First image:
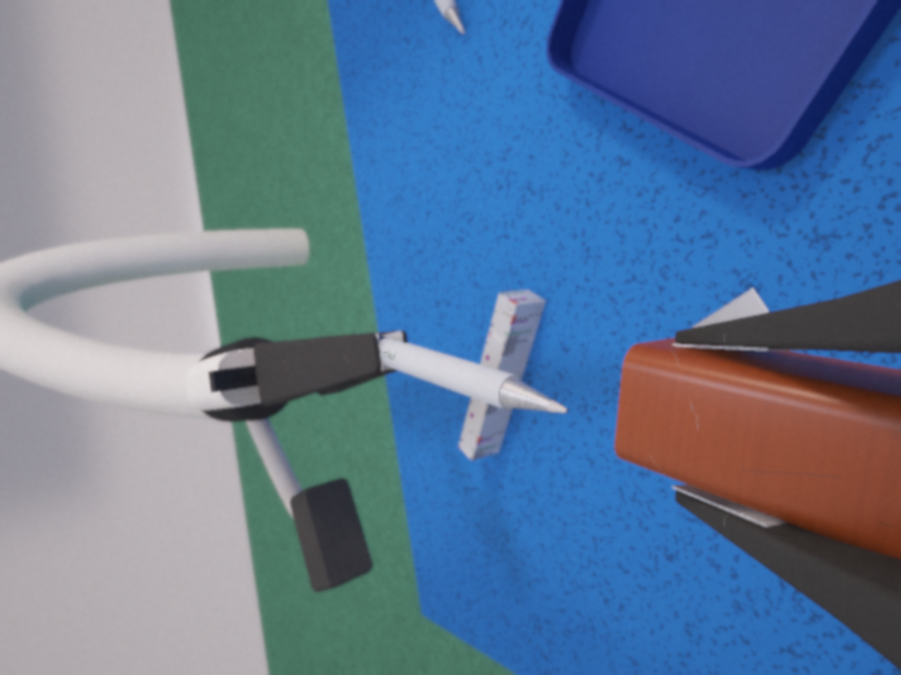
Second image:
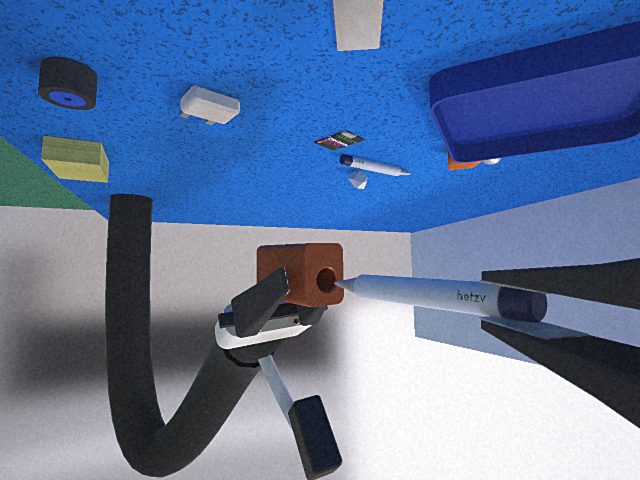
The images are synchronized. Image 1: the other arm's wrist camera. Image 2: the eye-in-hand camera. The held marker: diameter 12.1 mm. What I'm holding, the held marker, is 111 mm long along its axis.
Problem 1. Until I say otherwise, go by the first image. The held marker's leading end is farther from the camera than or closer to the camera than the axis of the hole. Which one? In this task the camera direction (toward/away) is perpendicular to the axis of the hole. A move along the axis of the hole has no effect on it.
farther
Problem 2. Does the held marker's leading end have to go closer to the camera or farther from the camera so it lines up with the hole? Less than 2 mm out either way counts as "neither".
closer
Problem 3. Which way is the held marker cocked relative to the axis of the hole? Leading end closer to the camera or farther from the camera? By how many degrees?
0°
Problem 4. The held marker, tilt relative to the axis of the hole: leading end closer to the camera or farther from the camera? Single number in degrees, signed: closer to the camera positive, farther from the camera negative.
0
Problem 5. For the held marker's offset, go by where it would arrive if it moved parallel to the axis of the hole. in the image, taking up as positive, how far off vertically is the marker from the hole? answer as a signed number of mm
-12.8 mm
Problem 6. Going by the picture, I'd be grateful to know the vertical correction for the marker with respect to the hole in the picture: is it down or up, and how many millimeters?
Up, 12.8 mm
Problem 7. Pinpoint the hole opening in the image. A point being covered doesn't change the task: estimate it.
(652, 389)
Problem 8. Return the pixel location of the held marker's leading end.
(566, 410)
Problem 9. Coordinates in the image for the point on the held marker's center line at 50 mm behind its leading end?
(459, 375)
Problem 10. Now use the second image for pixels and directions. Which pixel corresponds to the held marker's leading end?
(335, 283)
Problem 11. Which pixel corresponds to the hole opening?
(327, 279)
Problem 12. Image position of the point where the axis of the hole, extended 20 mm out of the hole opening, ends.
(346, 281)
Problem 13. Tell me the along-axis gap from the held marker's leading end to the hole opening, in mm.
27.4 mm
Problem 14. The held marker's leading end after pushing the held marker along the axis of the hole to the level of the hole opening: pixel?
(309, 280)
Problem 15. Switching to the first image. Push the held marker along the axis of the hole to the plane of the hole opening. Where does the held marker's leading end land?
(648, 438)
